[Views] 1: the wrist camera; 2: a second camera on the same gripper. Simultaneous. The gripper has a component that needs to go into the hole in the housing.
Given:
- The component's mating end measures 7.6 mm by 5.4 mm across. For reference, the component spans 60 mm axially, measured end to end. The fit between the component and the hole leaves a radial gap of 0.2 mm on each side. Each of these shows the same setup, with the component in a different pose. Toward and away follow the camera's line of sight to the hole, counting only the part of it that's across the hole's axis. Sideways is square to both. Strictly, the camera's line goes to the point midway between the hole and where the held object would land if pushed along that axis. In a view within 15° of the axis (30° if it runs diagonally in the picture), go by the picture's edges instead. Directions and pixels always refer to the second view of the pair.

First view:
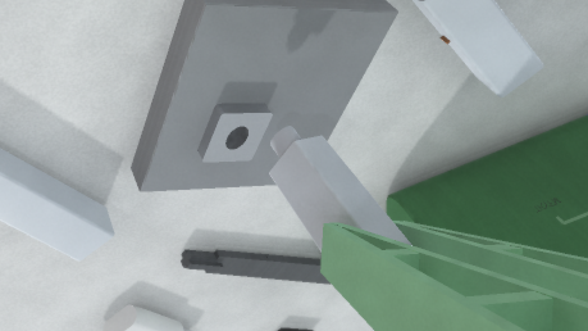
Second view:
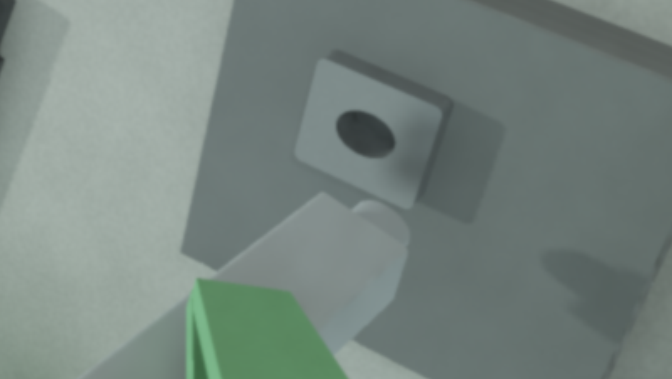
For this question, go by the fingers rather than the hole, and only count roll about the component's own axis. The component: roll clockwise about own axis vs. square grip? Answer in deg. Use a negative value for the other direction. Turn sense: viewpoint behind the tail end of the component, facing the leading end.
1
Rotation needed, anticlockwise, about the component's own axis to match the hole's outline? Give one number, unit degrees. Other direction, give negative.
4
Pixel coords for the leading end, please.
[384, 222]
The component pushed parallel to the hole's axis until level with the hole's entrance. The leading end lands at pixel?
[409, 198]
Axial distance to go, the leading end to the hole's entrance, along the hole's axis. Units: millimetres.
7.2 mm

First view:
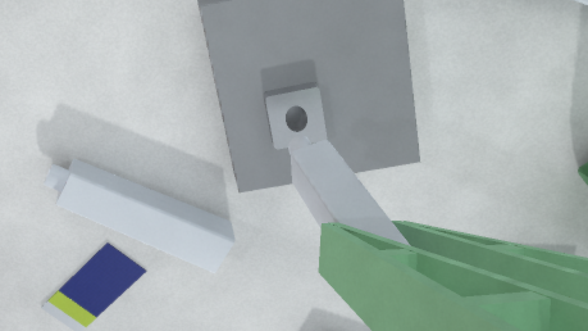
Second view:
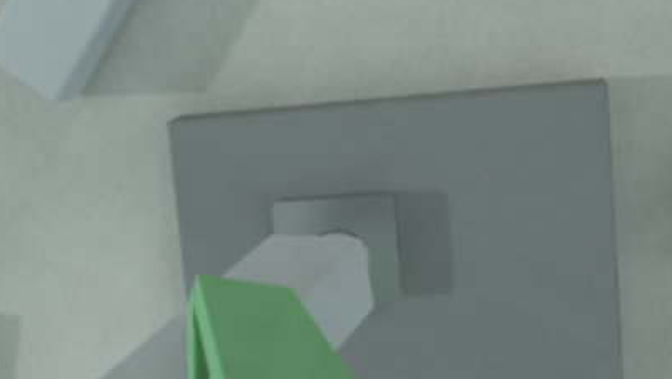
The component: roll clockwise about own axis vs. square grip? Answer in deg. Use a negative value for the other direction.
-29
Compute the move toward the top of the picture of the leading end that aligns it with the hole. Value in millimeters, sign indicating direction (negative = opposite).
-3.8
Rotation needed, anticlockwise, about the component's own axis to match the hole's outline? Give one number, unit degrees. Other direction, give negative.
-1
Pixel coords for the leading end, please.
[341, 252]
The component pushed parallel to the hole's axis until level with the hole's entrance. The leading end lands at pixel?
[357, 224]
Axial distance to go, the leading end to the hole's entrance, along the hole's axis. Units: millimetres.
18.6 mm

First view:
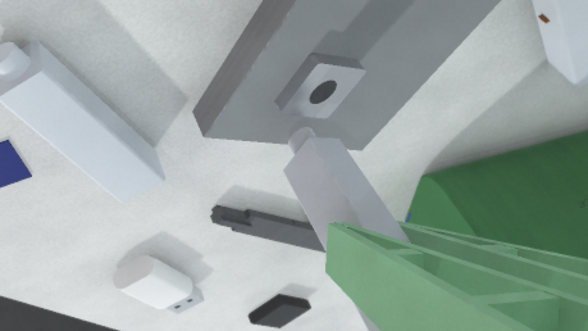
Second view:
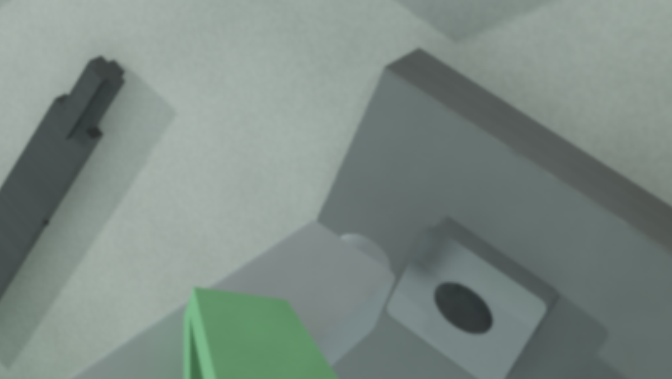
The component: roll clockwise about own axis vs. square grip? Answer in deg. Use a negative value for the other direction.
2
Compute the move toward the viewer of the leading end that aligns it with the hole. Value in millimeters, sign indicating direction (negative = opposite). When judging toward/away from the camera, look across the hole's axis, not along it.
4.5
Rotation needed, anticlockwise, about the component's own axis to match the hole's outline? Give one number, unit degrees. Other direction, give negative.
-2
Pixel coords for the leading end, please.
[365, 256]
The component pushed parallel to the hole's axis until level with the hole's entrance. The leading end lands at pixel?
[375, 249]
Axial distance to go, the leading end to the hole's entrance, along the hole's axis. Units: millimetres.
2.5 mm
